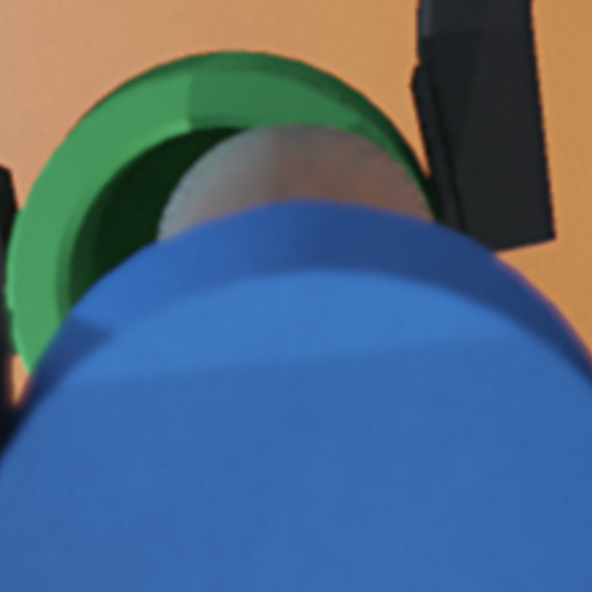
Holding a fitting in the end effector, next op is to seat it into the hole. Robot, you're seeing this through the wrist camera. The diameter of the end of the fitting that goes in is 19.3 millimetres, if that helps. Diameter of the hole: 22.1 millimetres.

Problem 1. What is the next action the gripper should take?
Tilt the fitting's tail end 9.2° toward the top of the picture, pivoting on its tip. Move the fitting 5 mm to the left and 2 mm toward the bottom of the picture. Then guide it straight in.
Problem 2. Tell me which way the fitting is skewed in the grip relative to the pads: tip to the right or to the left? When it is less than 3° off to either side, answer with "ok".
ok
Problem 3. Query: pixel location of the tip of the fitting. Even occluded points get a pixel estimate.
(297, 257)
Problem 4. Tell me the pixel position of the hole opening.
(224, 284)
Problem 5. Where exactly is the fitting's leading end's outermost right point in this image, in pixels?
(429, 256)
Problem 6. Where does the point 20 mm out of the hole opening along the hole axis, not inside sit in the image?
(214, 307)
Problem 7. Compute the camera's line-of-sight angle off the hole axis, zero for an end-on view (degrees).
4.4°
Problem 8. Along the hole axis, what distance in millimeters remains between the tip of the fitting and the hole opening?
Can't tell exactly when looking along the axis: probably 0 to 5 mm. A side view would help.
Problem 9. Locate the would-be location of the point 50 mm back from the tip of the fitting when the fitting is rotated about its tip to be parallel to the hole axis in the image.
(292, 318)
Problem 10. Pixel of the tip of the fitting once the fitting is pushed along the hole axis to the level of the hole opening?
(297, 256)
